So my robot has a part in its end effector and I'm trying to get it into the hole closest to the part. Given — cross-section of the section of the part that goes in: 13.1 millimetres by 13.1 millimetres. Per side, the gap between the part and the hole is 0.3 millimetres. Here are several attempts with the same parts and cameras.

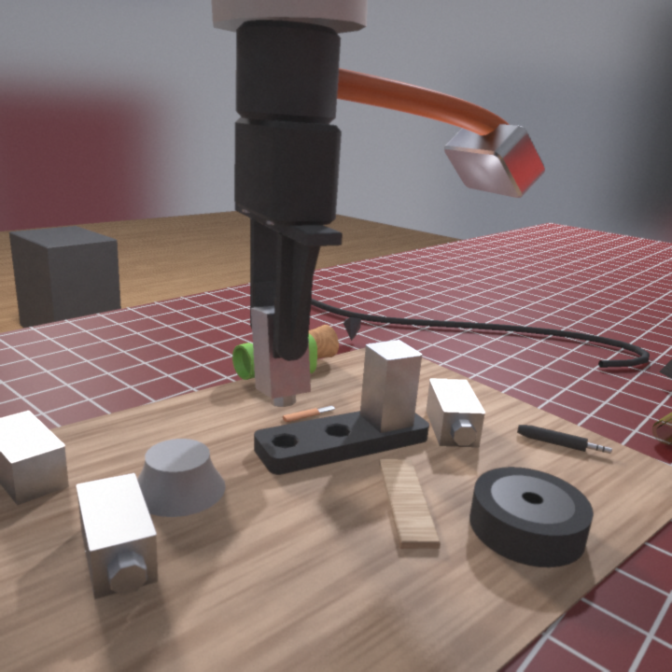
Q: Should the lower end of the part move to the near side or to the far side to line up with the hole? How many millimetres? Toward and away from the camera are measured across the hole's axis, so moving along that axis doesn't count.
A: 10.7 mm to the near side

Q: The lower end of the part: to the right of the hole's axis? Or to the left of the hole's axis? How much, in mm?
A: 1.6 mm left

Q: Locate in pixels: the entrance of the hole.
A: (284, 440)

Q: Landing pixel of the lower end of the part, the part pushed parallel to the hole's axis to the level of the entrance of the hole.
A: (282, 430)

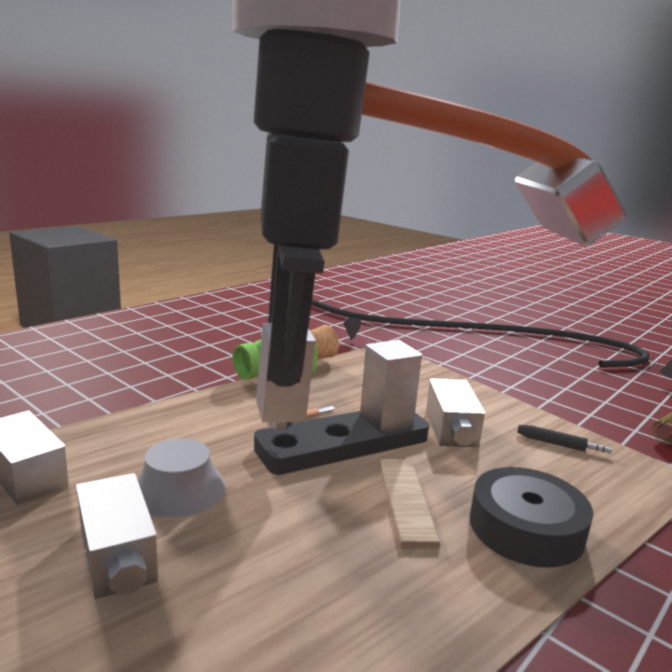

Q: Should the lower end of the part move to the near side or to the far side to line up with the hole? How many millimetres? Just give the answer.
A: 1.9 mm to the far side

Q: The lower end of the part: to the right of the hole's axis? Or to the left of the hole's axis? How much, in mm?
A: 3.5 mm left

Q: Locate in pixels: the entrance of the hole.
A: (284, 440)

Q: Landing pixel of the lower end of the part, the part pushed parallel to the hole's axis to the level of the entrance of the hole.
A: (278, 442)

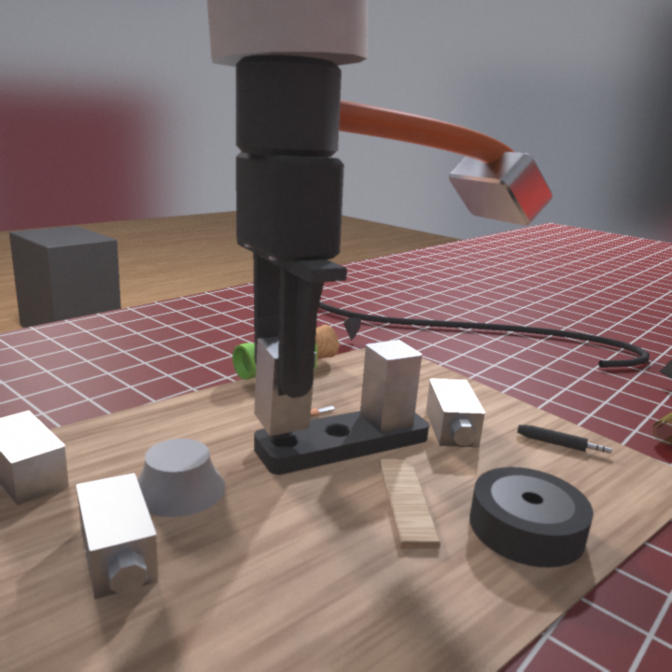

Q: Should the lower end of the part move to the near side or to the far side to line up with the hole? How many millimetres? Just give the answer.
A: 5.1 mm to the near side

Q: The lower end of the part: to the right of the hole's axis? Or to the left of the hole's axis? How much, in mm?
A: 2.6 mm left

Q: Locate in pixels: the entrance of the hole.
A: (284, 440)

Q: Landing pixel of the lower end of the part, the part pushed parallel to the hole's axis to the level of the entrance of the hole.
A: (280, 435)
